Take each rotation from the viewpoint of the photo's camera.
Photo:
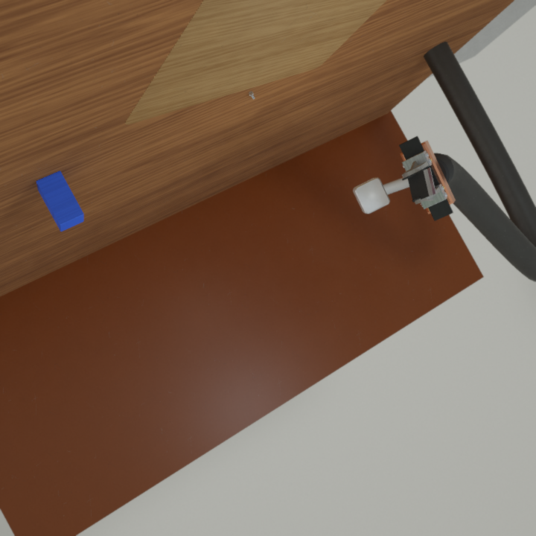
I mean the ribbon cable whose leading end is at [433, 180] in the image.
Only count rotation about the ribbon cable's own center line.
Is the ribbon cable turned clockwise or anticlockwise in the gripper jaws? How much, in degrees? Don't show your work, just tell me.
Clockwise, 17°
